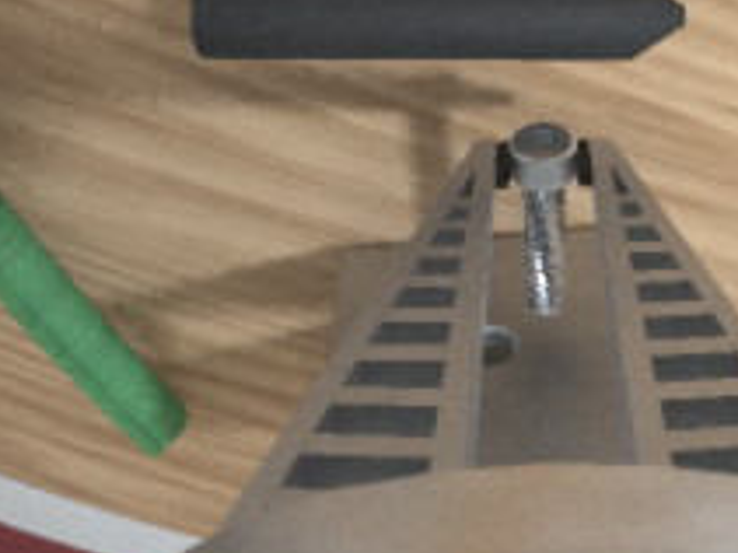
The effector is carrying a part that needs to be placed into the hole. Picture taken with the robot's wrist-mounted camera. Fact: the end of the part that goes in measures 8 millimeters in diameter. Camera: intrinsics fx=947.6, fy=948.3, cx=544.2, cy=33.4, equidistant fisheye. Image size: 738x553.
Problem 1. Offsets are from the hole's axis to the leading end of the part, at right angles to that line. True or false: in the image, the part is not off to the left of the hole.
True
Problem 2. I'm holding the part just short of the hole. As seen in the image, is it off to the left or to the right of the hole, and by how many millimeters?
To the right, 12.9 mm
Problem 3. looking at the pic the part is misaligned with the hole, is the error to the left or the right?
to the right
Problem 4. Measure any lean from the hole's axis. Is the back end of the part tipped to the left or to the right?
right
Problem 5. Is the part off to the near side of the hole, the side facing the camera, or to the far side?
far
